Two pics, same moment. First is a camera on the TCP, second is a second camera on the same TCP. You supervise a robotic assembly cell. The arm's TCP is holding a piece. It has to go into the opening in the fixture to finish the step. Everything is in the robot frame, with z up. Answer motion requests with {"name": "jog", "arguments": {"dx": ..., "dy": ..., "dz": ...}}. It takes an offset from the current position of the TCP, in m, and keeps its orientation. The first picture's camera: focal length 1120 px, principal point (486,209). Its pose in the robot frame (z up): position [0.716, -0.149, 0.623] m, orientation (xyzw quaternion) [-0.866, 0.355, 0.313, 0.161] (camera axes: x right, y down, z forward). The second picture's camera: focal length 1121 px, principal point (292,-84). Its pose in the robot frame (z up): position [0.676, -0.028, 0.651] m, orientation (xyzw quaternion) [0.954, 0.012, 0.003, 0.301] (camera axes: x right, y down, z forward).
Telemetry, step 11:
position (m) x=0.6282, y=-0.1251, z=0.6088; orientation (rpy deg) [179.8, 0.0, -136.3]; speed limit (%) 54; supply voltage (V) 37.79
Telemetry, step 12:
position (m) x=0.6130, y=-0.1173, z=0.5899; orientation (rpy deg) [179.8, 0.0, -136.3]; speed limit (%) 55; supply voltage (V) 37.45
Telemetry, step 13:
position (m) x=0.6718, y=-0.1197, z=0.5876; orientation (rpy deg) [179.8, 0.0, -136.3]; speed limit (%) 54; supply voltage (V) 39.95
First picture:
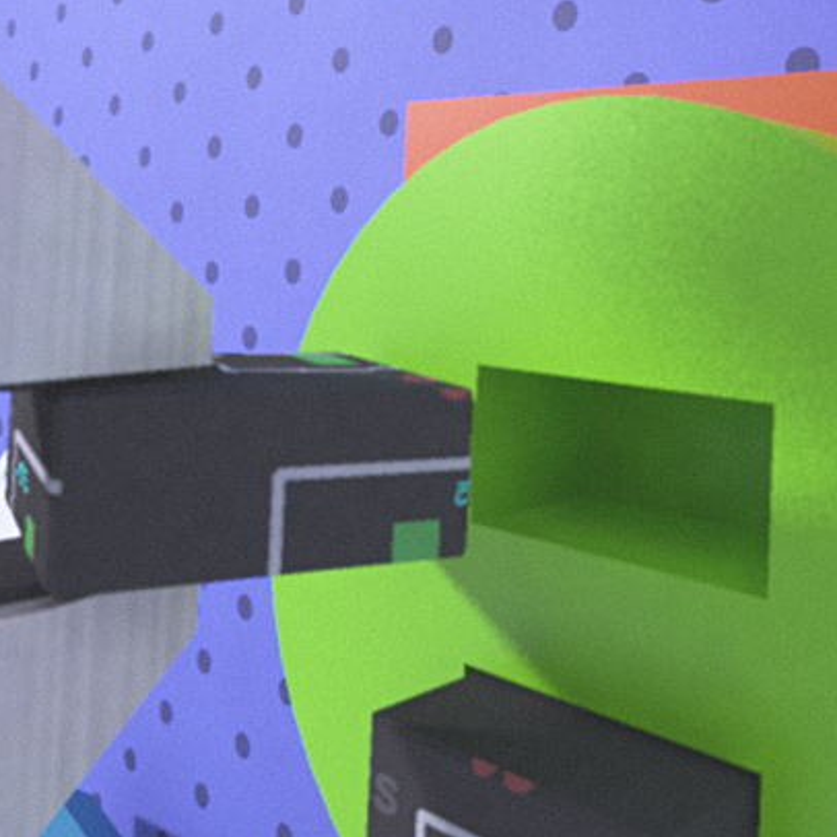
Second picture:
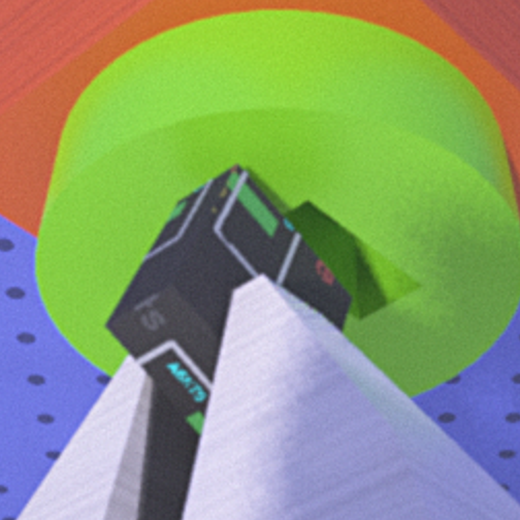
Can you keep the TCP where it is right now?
{"name": "jog", "arguments": {"dx": 0.0000, "dy": 0.0000, "dz": 0.0000}}
